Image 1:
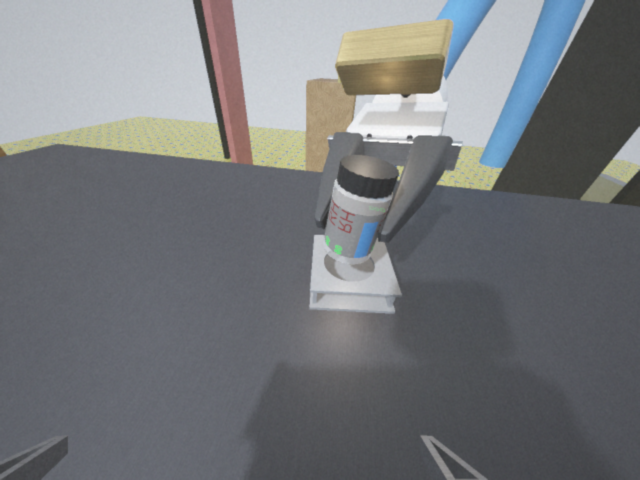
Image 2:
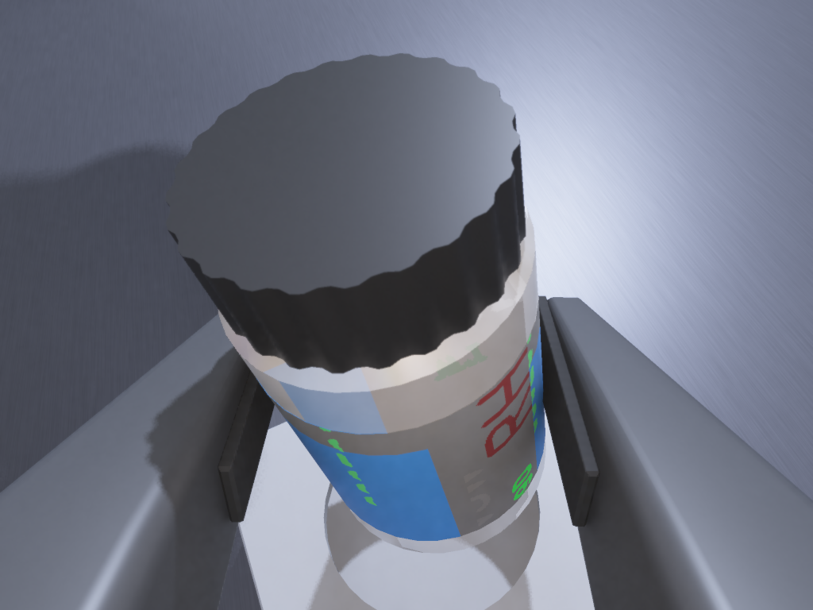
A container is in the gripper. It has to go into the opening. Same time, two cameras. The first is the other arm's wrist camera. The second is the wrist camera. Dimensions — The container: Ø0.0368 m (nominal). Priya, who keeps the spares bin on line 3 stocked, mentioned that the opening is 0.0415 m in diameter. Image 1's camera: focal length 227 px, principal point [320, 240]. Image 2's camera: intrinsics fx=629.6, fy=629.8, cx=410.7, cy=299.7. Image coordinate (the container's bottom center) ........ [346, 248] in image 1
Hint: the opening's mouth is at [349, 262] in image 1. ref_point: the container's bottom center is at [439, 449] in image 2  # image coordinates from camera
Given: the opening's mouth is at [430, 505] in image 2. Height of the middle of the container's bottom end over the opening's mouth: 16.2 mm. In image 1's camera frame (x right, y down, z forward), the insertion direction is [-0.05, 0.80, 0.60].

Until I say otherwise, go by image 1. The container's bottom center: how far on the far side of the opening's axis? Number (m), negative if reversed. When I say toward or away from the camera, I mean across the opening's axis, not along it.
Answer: -0.0029

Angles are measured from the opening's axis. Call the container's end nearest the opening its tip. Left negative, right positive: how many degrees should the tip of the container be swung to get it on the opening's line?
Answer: 5°

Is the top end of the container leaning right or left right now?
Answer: Right

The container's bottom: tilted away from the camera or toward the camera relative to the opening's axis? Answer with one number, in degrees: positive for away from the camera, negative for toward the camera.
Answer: 1

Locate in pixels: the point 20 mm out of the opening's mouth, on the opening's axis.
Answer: [352, 243]

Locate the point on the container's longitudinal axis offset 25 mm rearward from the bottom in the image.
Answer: [354, 222]

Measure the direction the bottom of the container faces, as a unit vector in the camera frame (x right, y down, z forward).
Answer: [-0.13, 0.77, 0.63]

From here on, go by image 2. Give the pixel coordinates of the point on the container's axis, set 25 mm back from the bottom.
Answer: [413, 374]

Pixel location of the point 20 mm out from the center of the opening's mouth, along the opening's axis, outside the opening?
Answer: [421, 460]

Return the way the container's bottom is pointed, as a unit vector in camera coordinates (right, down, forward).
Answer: [0.19, 0.62, 0.76]

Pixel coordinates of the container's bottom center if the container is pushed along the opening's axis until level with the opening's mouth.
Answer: [444, 486]

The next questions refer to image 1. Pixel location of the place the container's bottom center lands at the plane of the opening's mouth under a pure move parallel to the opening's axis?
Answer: [344, 264]

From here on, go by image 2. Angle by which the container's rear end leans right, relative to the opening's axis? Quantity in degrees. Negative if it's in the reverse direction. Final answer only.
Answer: -5

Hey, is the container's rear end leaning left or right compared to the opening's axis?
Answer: Left
